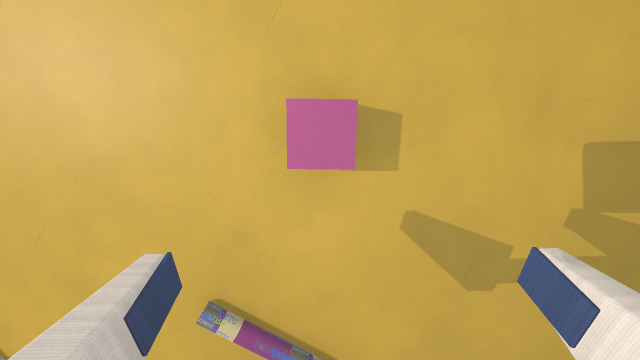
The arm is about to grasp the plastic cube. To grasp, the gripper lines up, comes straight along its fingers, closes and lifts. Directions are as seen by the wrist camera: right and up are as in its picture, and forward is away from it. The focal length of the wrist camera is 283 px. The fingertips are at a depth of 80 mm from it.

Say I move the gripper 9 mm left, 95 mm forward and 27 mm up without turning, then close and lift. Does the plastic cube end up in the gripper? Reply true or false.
false

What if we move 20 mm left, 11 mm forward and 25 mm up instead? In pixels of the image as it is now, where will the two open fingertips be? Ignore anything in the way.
[130, 180] and [436, 177]

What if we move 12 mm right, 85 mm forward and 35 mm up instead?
[272, 162] and [440, 160]

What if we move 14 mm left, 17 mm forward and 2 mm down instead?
[159, 258] and [446, 254]

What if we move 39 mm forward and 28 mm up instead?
[224, 172] and [456, 170]

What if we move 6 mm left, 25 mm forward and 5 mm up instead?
[196, 232] and [459, 229]

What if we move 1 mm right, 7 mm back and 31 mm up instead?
[167, 156] and [544, 152]

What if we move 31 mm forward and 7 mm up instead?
[218, 225] and [468, 222]
